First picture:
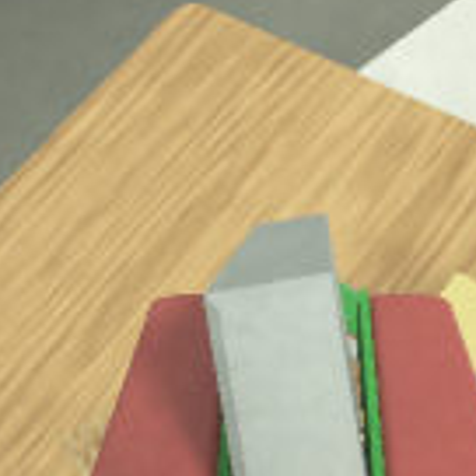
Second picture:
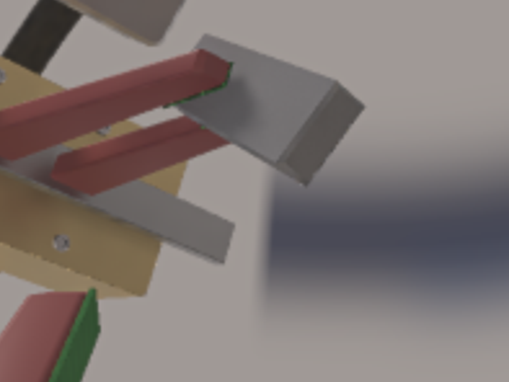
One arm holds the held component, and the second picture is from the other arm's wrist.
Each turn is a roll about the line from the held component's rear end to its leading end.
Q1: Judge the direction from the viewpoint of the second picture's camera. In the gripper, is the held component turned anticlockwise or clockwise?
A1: Clockwise
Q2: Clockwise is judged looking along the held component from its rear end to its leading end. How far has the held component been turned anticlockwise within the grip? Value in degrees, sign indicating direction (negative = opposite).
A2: 10
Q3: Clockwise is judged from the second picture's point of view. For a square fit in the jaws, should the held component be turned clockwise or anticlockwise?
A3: Anticlockwise
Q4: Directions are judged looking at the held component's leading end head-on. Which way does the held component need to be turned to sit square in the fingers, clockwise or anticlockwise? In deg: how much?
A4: 10° anticlockwise
